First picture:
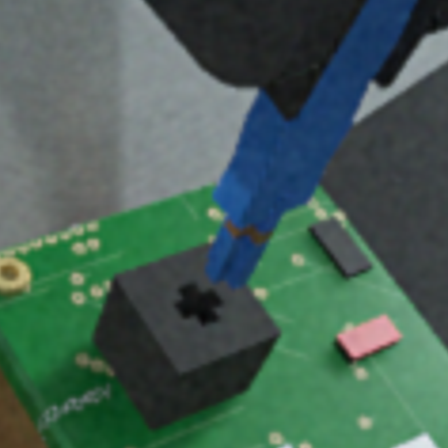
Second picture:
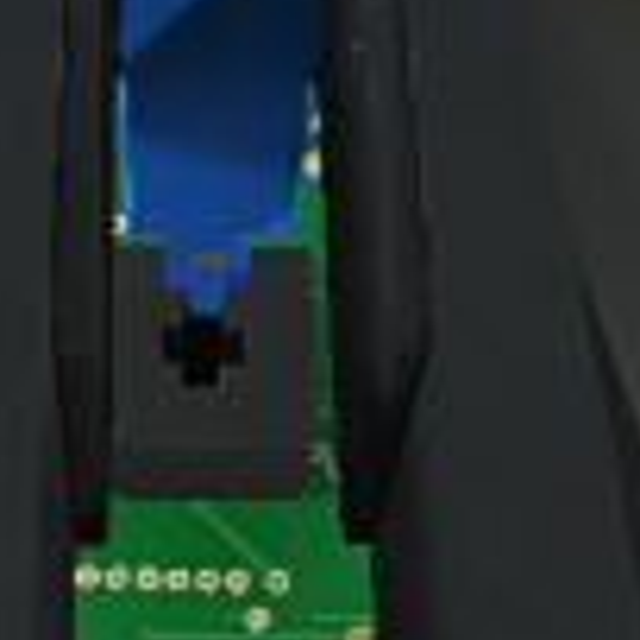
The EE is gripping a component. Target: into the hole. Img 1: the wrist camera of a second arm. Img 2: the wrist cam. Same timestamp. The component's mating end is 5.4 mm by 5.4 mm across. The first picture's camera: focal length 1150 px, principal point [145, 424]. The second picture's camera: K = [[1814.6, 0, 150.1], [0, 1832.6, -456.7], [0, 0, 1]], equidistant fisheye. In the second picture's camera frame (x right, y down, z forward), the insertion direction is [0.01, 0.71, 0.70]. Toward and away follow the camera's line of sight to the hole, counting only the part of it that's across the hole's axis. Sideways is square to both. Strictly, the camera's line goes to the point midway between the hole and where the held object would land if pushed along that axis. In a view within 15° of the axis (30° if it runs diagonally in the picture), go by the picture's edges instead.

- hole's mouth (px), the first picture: [198, 303]
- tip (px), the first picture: [226, 271]
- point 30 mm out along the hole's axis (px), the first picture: [280, 129]
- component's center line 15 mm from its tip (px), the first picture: [268, 184]
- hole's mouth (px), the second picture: [202, 345]
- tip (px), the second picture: [206, 276]
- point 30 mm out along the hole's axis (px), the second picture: [210, 162]
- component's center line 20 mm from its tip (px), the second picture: [212, 145]
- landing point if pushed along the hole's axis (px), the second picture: [204, 322]
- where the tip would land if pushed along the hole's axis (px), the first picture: [205, 315]

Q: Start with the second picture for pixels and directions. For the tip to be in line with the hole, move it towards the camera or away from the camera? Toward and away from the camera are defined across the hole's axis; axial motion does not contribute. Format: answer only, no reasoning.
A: towards

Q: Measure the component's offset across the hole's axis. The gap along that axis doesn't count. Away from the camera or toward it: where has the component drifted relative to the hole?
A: Away from it

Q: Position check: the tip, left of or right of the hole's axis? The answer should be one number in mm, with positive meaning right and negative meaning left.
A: 0.1

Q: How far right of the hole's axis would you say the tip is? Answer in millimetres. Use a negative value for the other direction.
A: 0.1

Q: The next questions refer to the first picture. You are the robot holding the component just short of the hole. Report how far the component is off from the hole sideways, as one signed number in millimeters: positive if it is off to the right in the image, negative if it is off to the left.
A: +1.3 mm

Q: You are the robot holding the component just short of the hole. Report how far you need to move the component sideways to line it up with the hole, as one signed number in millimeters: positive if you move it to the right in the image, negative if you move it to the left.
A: -1.3 mm

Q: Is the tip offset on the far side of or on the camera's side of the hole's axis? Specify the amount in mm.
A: 1.1 mm to the camera's side

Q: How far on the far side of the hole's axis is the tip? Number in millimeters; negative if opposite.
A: -1.1
